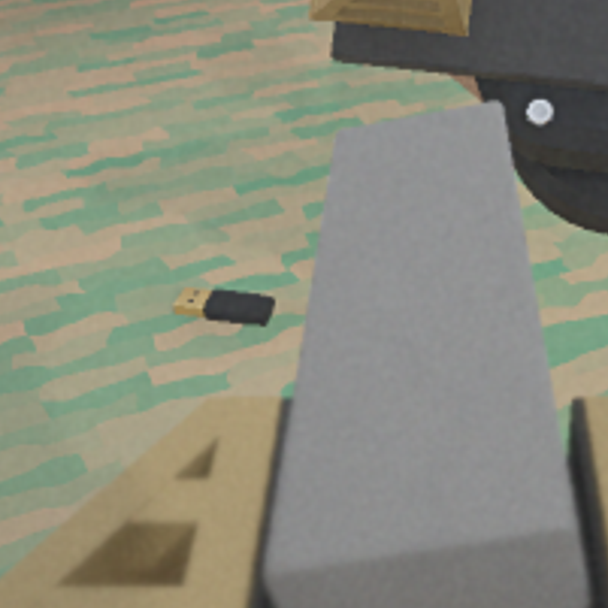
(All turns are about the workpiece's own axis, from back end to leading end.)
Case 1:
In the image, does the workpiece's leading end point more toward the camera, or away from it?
away
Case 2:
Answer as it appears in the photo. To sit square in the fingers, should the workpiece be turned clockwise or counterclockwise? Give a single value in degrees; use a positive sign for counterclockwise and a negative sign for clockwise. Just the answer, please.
-11
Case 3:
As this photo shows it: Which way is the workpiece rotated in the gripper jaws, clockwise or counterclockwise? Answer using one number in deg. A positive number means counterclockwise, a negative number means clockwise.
11
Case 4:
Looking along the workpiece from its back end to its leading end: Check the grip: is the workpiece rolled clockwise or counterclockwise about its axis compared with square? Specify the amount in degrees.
counterclockwise, 11°
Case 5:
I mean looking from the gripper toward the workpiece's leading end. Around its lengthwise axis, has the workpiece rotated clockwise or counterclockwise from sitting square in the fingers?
counterclockwise
